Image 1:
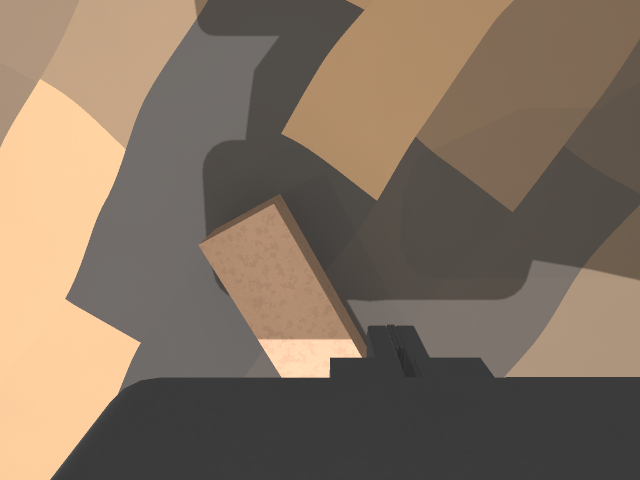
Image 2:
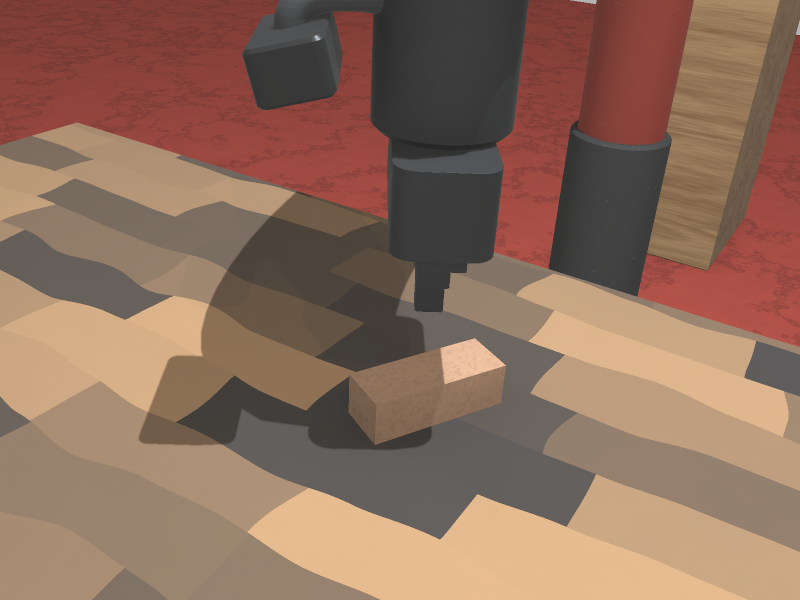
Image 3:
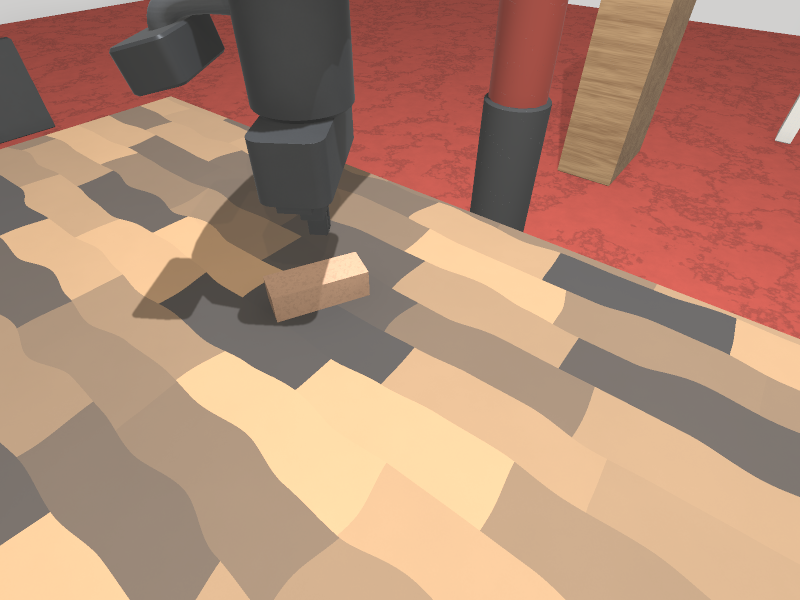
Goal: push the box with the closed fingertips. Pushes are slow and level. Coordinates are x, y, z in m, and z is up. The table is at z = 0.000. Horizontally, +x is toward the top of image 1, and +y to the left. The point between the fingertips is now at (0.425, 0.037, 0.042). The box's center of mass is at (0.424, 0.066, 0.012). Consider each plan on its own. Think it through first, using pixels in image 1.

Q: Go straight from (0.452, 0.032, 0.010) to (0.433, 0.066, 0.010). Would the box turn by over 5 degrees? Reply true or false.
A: Center of mass: (294, 306)
Path: (393, 229) to (294, 281)
Looking along the push, its line passes 0.008 m right of the center of mass.
Pushing on the right turns it counterclockwise.
Answer: true

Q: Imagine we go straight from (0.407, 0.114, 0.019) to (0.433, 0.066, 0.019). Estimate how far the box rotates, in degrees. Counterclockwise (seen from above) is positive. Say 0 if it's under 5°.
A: Center of mass: (294, 306)
Path: (153, 362) to (292, 290)
Looking along the push, its line passes 0.008 m left of the center of mass.
Pushing on the left turns it clockwise.
Answer: -32
